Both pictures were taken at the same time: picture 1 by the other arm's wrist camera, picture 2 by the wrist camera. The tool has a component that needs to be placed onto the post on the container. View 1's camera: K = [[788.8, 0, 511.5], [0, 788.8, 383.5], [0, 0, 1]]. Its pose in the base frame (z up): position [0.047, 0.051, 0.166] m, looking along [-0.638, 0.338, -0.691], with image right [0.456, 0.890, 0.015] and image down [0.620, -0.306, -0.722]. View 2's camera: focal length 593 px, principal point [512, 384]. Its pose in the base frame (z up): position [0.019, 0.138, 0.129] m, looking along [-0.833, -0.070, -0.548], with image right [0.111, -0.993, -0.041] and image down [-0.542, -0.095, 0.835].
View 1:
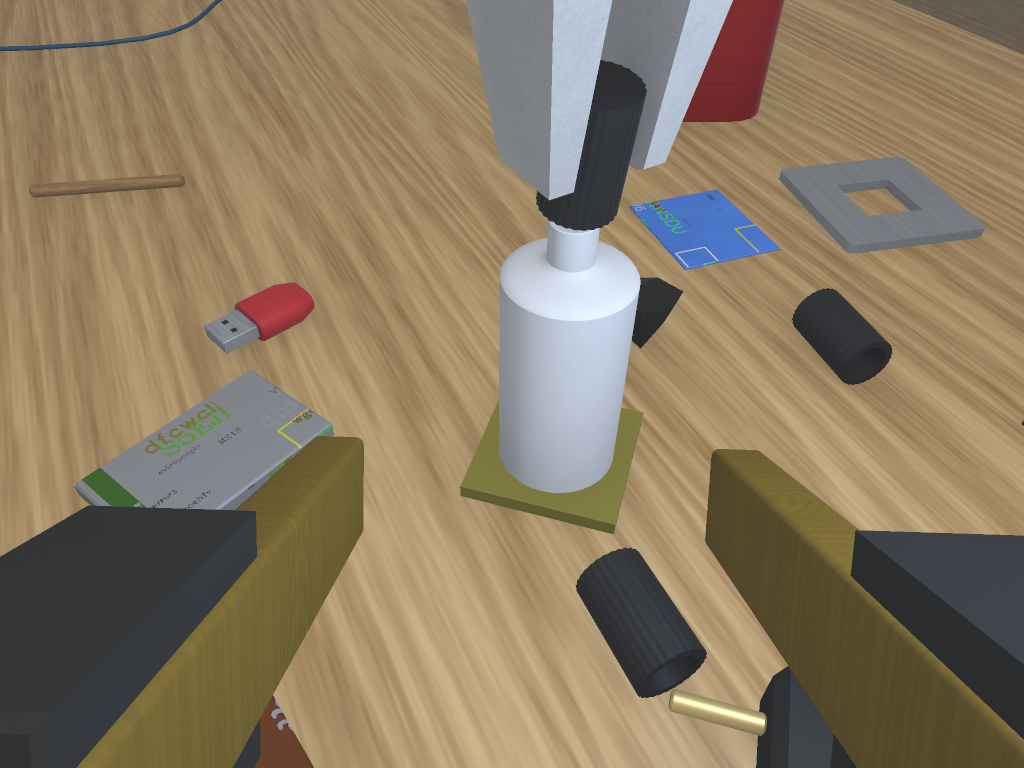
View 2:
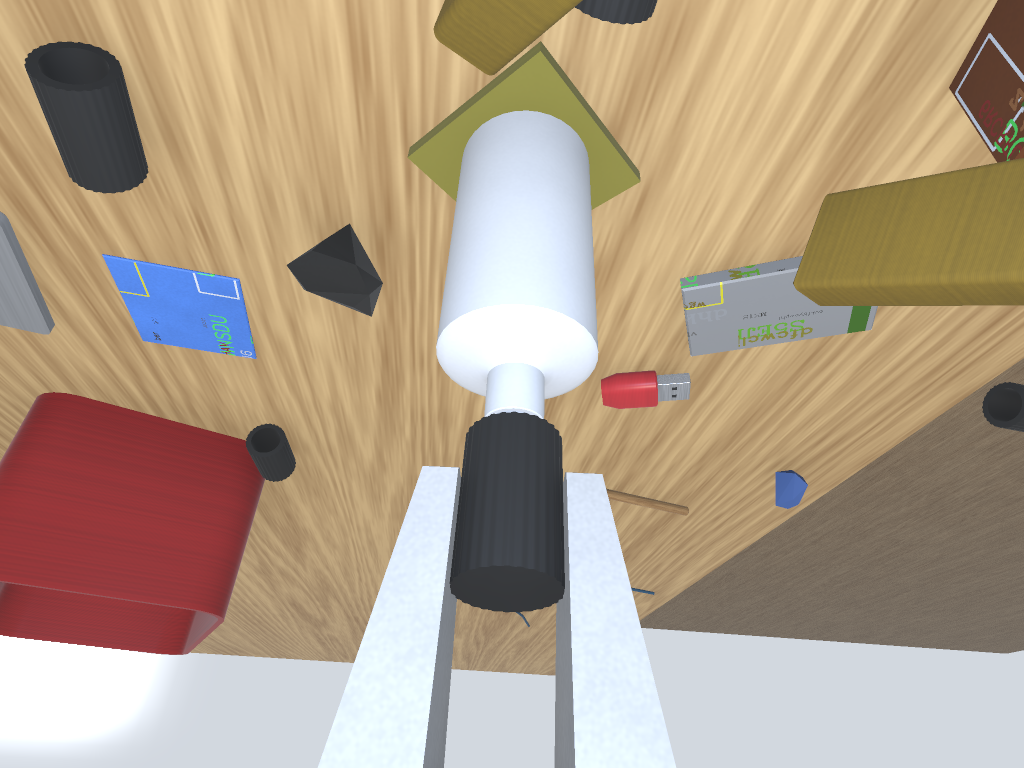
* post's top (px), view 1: [574, 219]
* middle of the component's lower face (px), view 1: [576, 203]
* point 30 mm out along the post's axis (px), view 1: [585, 78]
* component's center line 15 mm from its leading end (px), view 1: [589, 140]
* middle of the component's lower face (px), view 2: [513, 441]
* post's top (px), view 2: [513, 423]
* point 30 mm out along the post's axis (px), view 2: [506, 593]
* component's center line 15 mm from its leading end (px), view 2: [510, 518]
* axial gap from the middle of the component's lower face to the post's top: 4.1 mm
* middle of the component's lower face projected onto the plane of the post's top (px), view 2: [514, 421]
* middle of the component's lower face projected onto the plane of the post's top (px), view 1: [575, 220]
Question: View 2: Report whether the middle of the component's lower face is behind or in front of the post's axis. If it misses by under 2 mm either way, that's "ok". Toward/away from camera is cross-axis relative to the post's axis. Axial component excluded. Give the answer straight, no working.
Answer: ok
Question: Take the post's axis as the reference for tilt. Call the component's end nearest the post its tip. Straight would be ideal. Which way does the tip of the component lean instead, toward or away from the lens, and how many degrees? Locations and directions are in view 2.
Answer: Away from the lens, 8°
